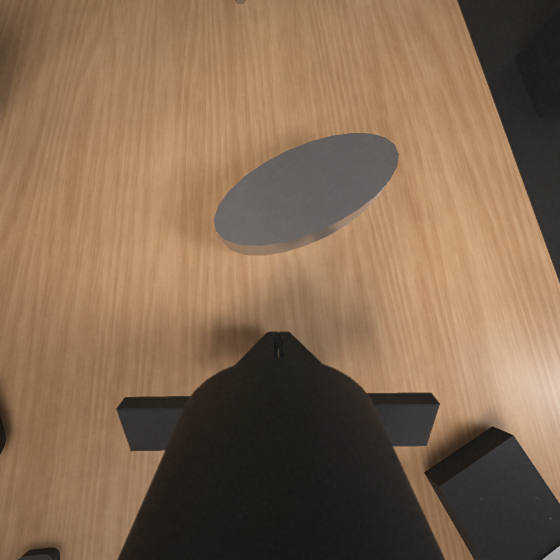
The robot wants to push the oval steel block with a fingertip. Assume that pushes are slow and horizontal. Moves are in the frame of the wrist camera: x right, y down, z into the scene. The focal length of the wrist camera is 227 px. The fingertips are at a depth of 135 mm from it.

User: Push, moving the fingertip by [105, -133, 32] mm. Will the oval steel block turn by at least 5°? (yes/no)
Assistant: no
